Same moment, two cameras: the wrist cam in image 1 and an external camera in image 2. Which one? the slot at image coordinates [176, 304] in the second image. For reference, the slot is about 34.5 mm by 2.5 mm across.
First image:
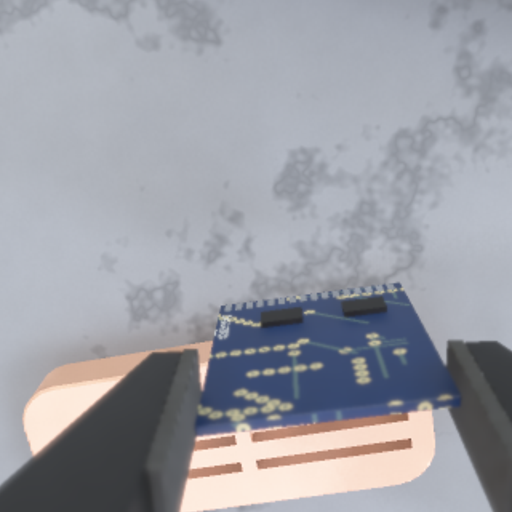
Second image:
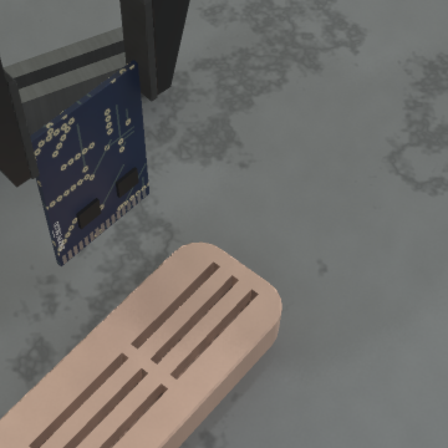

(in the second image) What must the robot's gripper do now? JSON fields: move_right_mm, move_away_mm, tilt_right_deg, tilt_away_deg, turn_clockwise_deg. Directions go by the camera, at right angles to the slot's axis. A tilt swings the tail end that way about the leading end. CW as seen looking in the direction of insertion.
{"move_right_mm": 17.3, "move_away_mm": -20.1, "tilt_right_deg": 0, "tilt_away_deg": -1, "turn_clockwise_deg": -2}
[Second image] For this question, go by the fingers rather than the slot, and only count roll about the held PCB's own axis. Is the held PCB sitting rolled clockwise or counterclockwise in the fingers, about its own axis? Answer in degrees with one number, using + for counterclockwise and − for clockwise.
+5
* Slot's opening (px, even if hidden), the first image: (323, 398)
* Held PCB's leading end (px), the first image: (309, 297)
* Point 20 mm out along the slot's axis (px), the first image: (328, 445)
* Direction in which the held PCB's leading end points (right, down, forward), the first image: [0.04, -0.37, 0.93]
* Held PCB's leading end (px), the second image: (104, 228)
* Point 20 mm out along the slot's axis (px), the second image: (174, 265)
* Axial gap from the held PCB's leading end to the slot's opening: 0.0108 m
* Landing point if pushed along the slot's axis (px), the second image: (108, 249)
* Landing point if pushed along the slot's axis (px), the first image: (308, 280)
